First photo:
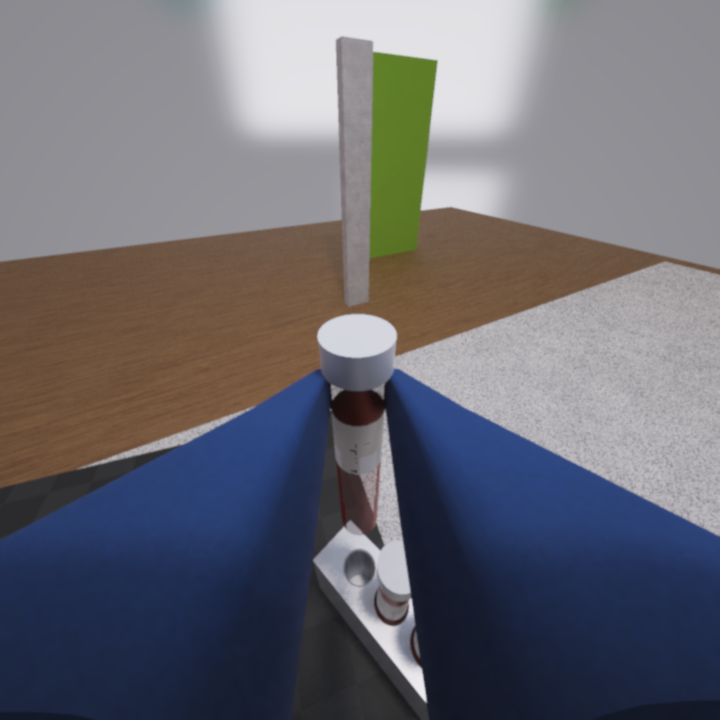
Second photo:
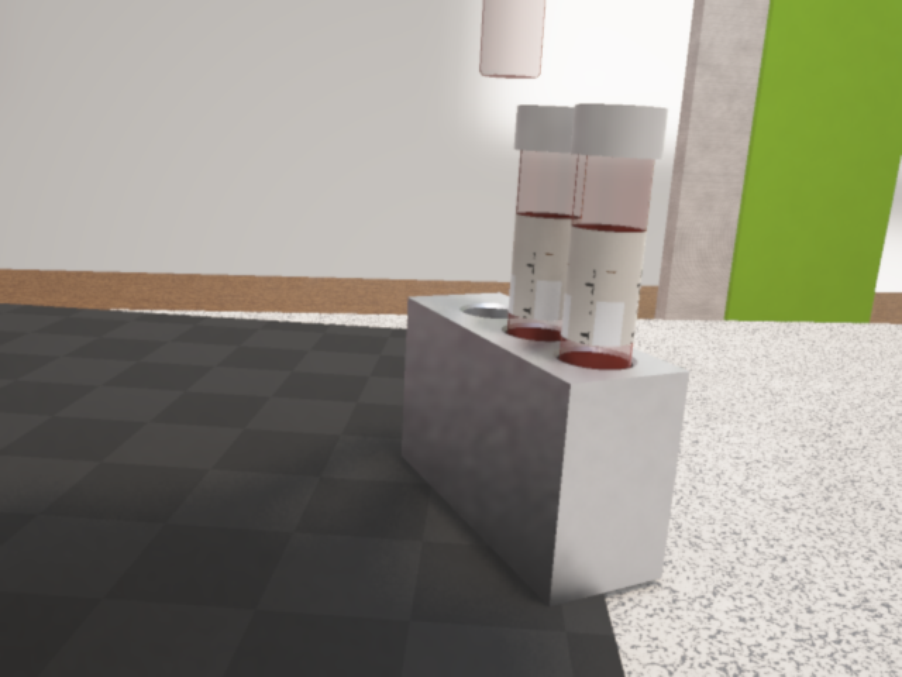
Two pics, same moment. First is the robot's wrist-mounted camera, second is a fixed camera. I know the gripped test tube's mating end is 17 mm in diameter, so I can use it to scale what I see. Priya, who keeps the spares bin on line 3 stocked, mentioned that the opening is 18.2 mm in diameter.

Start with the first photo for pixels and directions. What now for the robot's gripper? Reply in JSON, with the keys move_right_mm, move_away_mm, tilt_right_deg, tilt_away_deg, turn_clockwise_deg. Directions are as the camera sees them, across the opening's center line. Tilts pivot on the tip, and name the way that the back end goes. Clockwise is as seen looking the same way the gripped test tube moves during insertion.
{"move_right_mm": -0.1, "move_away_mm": 0.0, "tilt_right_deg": 0, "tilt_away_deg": 0, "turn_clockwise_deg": 0}
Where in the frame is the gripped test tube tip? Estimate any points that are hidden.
[359, 517]
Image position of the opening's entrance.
[359, 566]
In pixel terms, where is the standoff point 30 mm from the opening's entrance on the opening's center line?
[359, 547]
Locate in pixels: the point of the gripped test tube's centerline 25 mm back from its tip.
[359, 490]
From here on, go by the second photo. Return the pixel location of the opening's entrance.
[493, 310]
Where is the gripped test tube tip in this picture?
[509, 76]
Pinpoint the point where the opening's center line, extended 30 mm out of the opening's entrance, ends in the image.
[500, 208]
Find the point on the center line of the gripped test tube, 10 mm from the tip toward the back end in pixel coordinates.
[512, 38]
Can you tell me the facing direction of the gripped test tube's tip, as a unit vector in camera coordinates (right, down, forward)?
[-0.05, 0.97, 0.25]
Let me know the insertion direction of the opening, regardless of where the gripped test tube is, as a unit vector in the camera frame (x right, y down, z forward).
[-0.06, 0.97, 0.24]
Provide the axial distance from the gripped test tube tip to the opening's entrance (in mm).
65.8
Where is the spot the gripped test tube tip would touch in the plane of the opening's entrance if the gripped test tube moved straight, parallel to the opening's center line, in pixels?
[493, 310]
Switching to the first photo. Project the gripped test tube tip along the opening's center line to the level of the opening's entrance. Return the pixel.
[359, 566]
